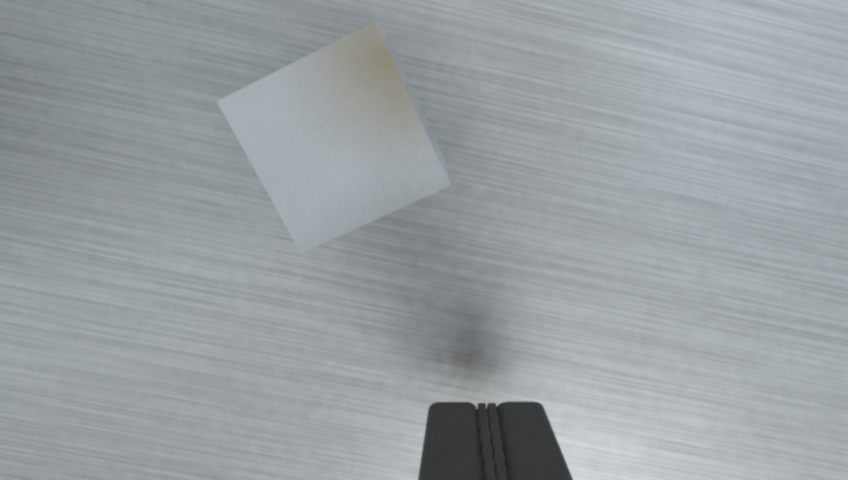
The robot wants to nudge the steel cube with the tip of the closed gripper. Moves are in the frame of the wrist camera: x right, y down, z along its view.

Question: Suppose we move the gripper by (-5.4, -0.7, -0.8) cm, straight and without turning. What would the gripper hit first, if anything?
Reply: Nothing

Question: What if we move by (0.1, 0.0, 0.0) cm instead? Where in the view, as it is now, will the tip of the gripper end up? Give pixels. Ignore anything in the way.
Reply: (491, 440)
